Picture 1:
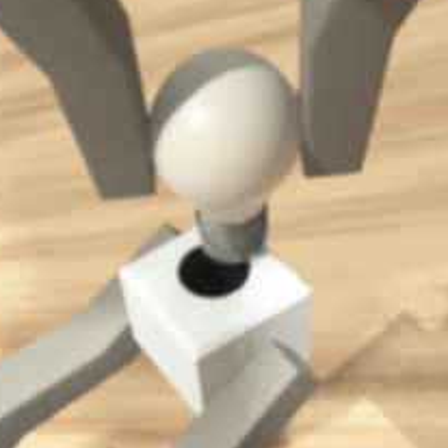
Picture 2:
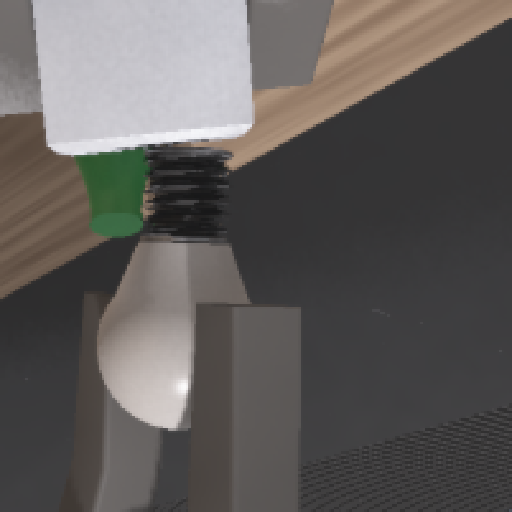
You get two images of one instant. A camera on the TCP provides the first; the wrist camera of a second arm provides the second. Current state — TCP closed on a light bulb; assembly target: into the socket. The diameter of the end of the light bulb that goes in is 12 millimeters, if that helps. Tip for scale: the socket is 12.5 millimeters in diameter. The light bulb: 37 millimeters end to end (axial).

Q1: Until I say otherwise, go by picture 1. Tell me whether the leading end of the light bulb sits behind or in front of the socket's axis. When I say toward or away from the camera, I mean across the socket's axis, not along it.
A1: behind

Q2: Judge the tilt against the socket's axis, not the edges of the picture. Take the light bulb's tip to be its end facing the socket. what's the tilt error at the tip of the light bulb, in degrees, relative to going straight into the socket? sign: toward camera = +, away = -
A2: -9°

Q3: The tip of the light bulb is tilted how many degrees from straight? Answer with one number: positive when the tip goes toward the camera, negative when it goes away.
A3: -9°

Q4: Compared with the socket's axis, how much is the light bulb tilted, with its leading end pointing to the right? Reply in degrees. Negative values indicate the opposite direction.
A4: +1
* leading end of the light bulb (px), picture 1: [233, 234]
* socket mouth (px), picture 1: [214, 269]
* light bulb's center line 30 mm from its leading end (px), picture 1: [223, 109]
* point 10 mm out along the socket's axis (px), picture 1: [209, 227]
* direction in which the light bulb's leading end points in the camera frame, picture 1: [0.11, 0.37, 0.92]
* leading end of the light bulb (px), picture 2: [188, 150]
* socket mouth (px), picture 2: [159, 144]
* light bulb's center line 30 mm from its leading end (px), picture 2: [178, 379]
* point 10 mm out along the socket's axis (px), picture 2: [166, 225]
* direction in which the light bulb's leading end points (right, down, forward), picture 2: [0.03, -0.99, -0.13]
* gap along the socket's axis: 1.0 mm
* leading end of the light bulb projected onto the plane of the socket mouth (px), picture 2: [187, 143]
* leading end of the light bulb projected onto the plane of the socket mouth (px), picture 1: [234, 238]

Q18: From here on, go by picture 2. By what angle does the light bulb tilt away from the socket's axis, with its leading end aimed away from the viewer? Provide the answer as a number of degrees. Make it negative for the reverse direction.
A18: +5

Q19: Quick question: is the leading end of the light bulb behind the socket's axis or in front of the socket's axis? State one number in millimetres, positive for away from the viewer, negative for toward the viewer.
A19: +6.6

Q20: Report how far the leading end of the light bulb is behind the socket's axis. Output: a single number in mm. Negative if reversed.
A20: +6.6
